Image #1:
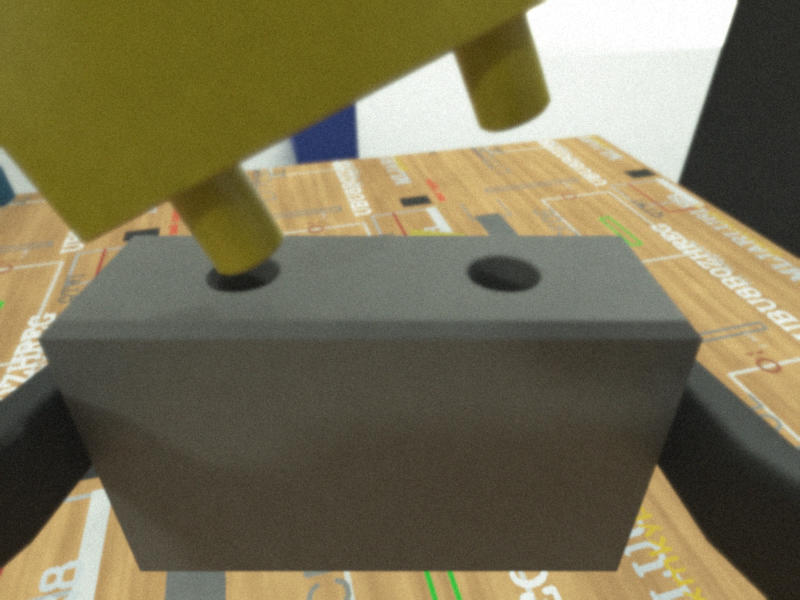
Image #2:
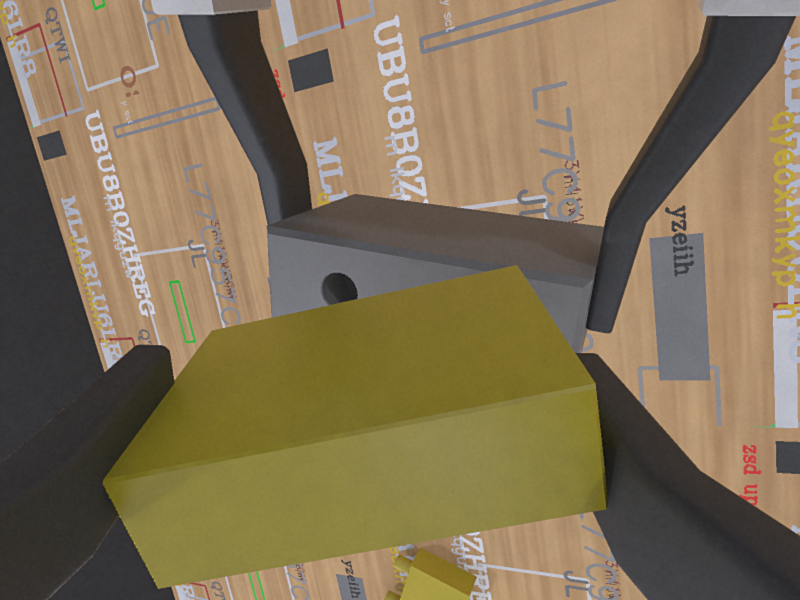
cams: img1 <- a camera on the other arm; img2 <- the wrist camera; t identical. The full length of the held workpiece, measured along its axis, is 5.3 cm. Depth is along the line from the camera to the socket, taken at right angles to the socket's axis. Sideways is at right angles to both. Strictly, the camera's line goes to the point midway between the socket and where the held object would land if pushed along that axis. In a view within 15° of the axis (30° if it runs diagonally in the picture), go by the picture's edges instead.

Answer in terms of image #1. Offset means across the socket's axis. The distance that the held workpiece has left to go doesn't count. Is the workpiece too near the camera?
Yes
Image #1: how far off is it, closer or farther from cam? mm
closer, 2.3 mm
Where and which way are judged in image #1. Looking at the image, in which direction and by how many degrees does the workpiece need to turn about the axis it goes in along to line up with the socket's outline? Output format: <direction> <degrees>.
clockwise 15
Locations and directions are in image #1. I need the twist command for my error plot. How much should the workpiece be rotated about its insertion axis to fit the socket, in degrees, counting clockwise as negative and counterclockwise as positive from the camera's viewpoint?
-15°
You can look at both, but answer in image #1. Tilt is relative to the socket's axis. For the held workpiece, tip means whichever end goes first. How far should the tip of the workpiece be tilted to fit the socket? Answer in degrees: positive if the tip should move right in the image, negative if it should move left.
-24°
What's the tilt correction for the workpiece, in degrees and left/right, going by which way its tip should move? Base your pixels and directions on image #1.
24° left
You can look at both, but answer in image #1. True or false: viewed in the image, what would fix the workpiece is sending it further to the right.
False
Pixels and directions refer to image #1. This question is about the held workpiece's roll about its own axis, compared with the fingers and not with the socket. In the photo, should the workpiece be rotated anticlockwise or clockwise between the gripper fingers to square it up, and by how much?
It should be rotated 14° clockwise between the fingers.
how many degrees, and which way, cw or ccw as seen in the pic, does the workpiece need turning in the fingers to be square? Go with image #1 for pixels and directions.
14° cw
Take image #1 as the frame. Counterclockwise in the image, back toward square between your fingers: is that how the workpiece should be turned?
No
